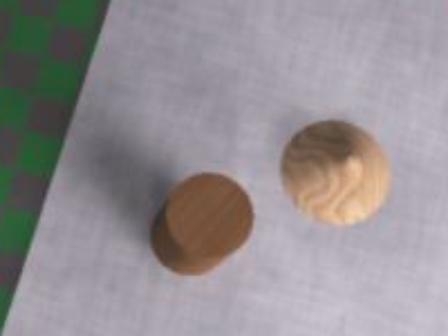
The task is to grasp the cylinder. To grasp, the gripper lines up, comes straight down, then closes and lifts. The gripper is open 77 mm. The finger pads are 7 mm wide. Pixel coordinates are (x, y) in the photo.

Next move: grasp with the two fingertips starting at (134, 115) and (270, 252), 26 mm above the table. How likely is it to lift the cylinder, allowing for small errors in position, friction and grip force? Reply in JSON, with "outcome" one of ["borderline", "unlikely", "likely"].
{"outcome": "borderline"}
